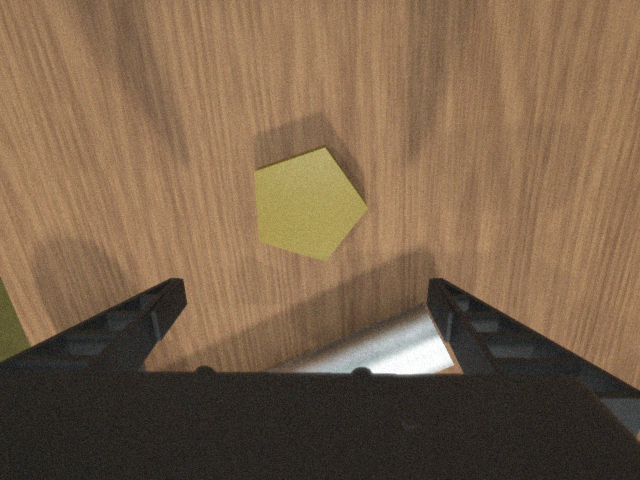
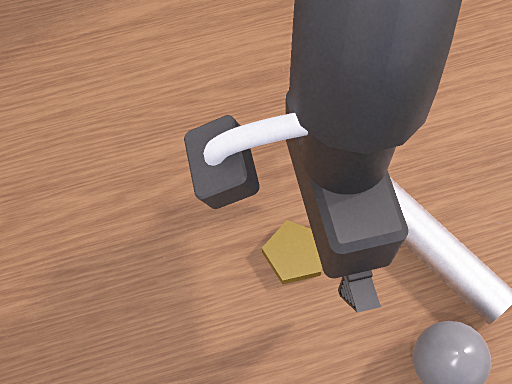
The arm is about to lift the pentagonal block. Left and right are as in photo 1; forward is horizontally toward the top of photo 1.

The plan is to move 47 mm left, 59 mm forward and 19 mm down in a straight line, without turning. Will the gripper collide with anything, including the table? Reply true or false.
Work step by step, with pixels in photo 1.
Path of the gripper's tip: [305, 291] to [194, 143]
Height above the table: 46 mm to 27 mm
Nothing is in the way.
Answer: false
